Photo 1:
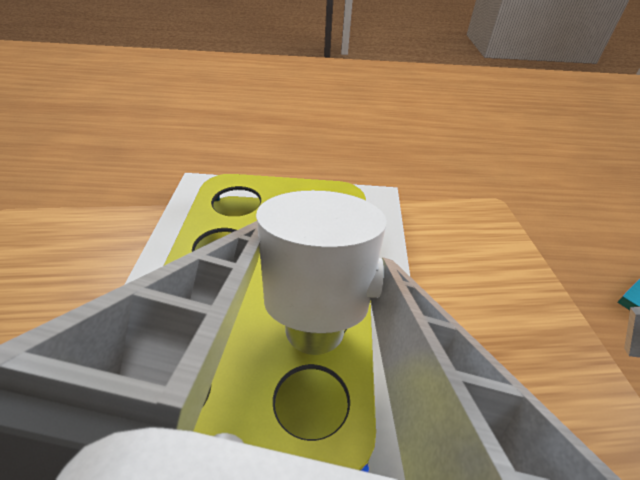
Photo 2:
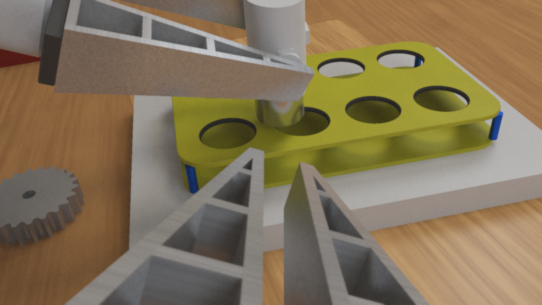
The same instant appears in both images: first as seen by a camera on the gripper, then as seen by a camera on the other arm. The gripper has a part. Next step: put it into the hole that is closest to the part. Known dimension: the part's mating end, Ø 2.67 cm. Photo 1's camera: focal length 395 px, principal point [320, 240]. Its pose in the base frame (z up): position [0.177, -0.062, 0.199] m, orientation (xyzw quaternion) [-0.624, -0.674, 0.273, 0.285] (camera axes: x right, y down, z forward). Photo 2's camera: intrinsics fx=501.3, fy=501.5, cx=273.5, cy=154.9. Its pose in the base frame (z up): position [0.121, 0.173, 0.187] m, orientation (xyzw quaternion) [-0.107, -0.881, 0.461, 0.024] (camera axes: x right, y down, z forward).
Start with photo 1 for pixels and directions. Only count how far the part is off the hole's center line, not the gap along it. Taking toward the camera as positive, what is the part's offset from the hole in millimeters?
12.1 mm
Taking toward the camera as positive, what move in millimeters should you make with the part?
-12.1 mm
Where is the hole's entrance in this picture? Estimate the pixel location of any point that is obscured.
[317, 315]
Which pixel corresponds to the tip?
[314, 329]
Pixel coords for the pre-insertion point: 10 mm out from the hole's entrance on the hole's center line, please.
[318, 302]
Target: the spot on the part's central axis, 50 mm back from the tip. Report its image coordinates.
[319, 253]
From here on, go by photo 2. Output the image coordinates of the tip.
[280, 115]
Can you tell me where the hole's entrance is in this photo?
[301, 120]
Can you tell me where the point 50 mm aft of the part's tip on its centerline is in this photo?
[275, 28]
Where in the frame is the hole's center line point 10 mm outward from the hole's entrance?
[301, 105]
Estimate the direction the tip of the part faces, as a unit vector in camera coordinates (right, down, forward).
[0.06, 0.82, 0.57]
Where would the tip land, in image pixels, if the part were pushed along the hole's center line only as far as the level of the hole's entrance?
[280, 123]
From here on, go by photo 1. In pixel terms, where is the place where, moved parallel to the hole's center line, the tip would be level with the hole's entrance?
[314, 336]
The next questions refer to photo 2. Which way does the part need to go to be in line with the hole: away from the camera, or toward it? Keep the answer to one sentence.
It needs to go away from the camera.
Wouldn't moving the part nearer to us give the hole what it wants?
No
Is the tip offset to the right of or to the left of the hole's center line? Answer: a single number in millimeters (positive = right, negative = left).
-12.0
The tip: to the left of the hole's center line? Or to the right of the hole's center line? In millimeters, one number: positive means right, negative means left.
-12.0
